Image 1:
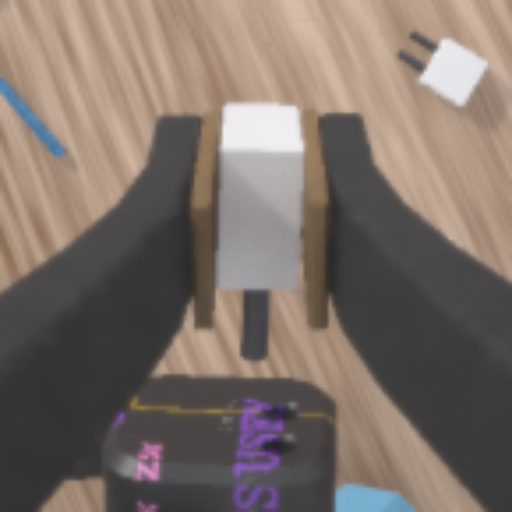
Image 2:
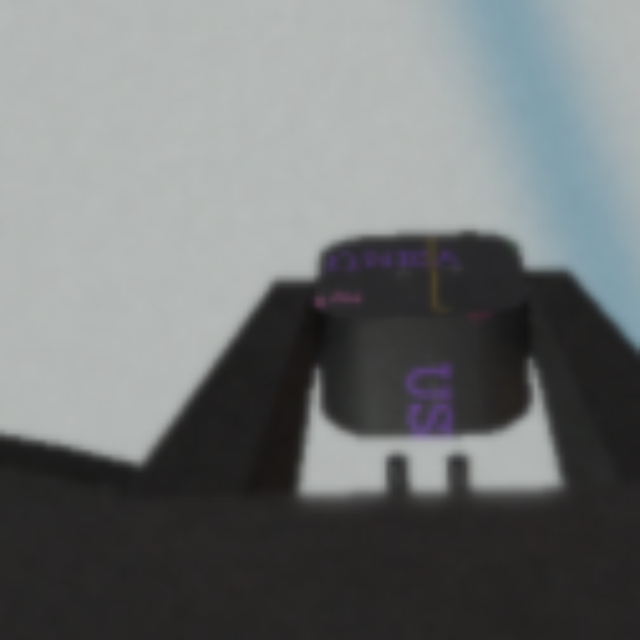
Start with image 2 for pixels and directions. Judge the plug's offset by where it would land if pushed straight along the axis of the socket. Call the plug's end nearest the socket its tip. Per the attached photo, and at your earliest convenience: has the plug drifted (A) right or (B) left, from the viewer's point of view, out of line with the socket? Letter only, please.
A
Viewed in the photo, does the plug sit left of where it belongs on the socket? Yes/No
No
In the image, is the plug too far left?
No
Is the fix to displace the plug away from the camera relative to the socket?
Yes
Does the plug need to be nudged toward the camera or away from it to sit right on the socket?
Away from it
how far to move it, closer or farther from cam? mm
farther, 3 mm
